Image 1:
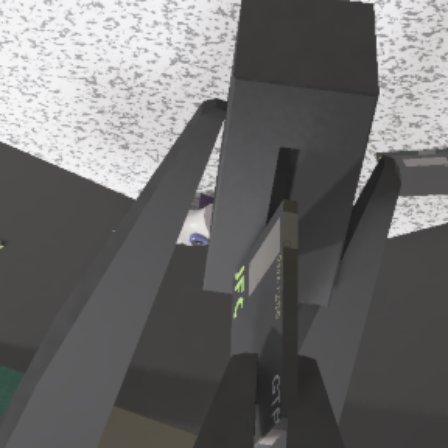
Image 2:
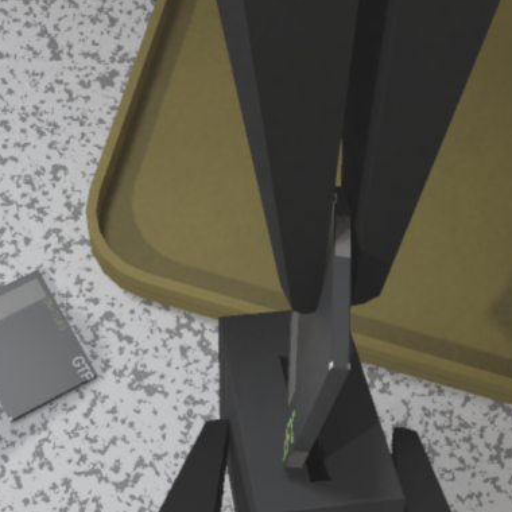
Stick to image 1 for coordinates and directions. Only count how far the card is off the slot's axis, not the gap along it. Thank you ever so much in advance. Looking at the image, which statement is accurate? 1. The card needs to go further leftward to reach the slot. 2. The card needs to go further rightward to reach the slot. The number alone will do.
2
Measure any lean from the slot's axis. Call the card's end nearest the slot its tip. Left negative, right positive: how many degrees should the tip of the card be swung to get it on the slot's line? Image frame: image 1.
2°
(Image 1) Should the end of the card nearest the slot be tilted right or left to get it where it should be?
right
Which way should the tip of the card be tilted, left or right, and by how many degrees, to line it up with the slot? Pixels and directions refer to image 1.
Right, 2 degrees
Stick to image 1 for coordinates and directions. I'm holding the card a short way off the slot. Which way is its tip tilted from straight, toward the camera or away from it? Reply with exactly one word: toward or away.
toward
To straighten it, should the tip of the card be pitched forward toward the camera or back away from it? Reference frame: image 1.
The tip should be pitched back away from the camera.
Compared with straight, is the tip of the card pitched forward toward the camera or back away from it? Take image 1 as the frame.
The tip is pitched forward toward the camera.
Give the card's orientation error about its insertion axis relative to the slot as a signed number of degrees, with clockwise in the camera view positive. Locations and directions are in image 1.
11°
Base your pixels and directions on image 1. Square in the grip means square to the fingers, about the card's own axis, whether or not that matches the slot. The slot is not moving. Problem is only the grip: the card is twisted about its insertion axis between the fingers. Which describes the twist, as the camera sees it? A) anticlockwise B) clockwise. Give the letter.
B
